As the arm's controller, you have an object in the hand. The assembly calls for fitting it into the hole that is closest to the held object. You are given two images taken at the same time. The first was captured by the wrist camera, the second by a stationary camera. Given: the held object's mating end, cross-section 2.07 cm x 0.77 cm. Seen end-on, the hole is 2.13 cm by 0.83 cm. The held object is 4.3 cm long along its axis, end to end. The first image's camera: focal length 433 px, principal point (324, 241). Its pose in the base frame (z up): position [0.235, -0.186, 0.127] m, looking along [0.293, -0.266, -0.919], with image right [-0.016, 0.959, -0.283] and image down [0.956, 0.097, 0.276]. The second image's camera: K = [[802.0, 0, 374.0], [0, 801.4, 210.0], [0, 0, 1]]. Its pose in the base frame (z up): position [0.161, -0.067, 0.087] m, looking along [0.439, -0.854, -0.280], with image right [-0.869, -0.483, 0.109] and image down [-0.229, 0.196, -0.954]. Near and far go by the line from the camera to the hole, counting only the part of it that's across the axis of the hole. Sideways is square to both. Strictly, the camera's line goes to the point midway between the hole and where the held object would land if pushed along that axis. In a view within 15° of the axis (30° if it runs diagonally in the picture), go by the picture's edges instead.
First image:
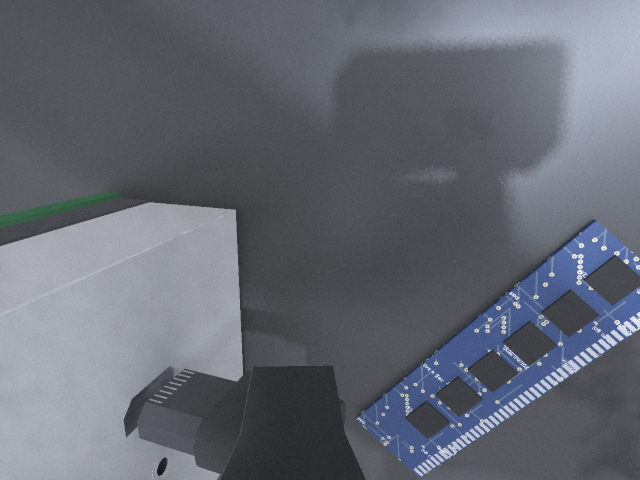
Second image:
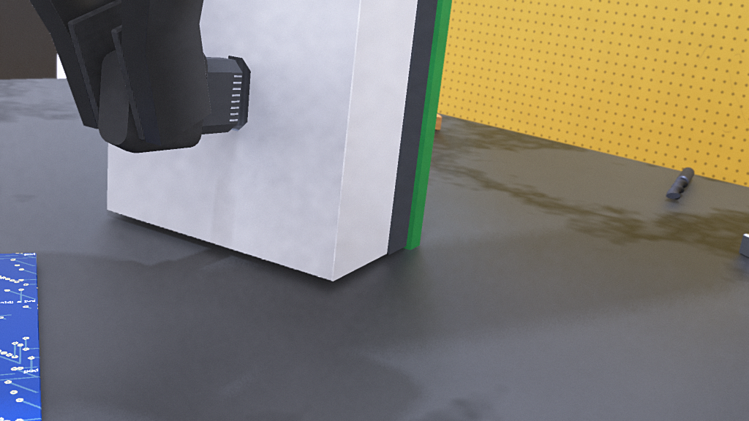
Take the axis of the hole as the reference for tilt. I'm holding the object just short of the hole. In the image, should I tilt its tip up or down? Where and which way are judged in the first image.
Down
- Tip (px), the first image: (166, 397)
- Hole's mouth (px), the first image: (153, 395)
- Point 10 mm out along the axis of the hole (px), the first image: (188, 403)
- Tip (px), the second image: (229, 96)
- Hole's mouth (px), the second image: (237, 94)
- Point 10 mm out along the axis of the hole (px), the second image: (215, 97)
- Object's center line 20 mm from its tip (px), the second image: (181, 97)
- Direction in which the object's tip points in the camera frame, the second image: [0.48, -0.14, 0.87]
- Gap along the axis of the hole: 3.7 mm
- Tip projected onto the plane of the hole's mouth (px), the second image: (238, 95)
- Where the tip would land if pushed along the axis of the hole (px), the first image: (154, 394)
